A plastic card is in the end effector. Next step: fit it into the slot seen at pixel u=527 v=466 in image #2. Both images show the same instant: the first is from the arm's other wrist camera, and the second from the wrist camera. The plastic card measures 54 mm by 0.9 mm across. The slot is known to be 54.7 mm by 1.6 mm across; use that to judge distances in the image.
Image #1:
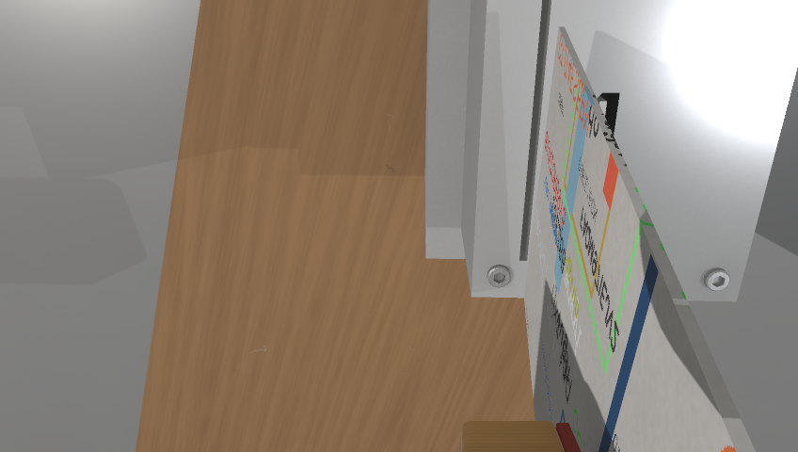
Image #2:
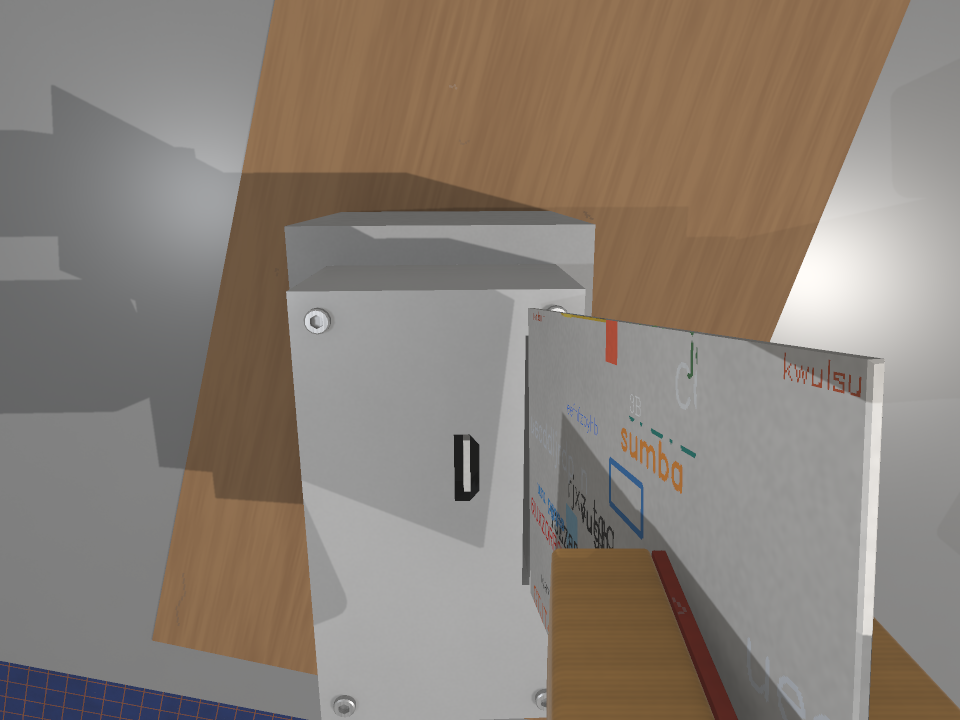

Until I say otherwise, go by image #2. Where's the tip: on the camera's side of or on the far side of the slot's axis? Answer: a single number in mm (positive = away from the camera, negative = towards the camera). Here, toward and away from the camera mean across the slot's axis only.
-6.7
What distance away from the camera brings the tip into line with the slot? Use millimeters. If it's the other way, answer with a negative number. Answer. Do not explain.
6.7
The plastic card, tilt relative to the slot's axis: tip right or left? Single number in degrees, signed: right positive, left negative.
-7
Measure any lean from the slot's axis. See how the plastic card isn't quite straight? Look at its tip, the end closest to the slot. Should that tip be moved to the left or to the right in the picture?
Right
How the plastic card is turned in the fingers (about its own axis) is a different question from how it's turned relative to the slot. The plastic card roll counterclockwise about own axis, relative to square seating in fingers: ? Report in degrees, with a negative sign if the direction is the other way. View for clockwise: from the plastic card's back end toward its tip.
1
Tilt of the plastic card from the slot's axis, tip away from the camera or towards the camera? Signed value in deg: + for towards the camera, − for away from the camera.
-8
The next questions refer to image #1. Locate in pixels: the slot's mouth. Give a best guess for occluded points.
x=535, y=131
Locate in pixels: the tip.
x=541, y=179
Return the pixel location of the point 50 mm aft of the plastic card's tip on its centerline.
x=578, y=390
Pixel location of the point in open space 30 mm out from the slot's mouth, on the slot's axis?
x=571, y=182
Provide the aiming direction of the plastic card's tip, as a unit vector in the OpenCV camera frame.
[0.12, -0.54, 0.83]
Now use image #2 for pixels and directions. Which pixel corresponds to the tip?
x=531, y=452
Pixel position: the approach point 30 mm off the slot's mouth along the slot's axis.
x=548, y=550
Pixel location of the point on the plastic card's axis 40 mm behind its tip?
x=594, y=535
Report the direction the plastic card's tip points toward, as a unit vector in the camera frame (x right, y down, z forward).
[-0.12, -0.09, 0.99]
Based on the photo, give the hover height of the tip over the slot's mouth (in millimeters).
8.4 mm
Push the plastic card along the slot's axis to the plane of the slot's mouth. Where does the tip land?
x=526, y=435
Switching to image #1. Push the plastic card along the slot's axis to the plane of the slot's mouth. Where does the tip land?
x=533, y=165
